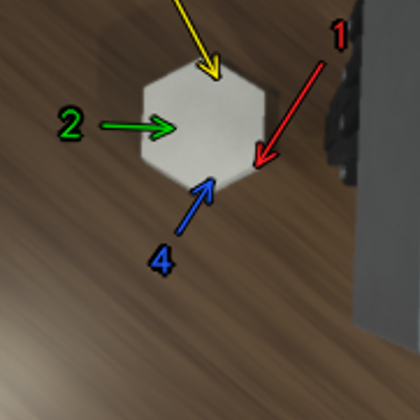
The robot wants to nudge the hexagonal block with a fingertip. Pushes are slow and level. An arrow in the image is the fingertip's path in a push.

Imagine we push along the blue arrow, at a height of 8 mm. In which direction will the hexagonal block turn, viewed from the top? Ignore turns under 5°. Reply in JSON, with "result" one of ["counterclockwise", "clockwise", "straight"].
{"result": "counterclockwise"}
